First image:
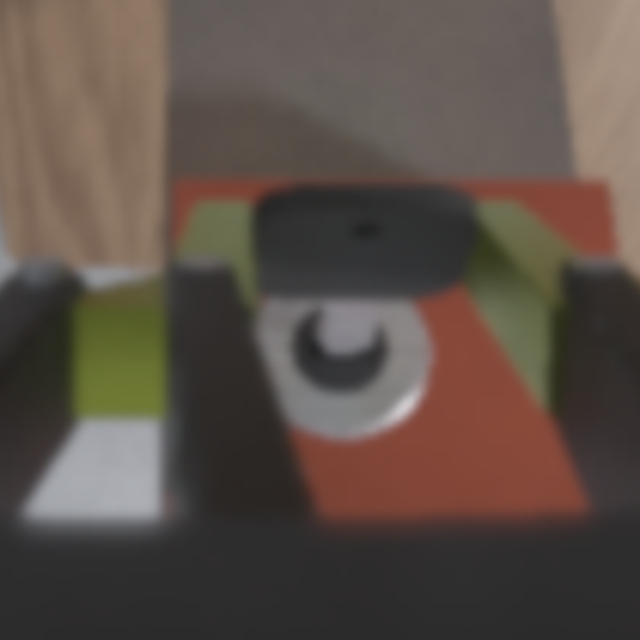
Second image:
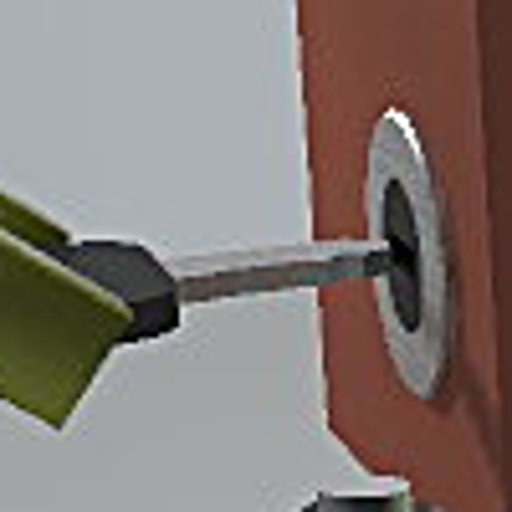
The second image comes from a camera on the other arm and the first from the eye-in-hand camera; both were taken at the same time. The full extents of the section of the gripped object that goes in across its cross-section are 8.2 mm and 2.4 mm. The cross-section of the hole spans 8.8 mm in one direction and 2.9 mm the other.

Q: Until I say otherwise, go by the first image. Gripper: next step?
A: It's lined up and straight, so push it straight in.
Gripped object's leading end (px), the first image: (340, 345)
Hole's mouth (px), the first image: (339, 348)
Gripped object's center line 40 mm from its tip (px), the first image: (365, 223)
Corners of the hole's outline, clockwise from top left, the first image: (309, 338), (369, 338), (370, 357), (309, 357)
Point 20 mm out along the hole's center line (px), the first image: (351, 293)
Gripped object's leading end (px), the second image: (389, 256)
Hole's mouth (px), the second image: (402, 255)
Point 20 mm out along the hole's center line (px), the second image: (181, 281)
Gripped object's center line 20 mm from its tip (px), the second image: (167, 282)
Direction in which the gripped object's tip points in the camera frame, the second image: [0.94, -0.13, 0.32]
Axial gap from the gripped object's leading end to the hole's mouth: 1.2 mm
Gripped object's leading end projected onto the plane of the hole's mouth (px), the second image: (402, 255)
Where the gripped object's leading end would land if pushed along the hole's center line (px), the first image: (339, 348)
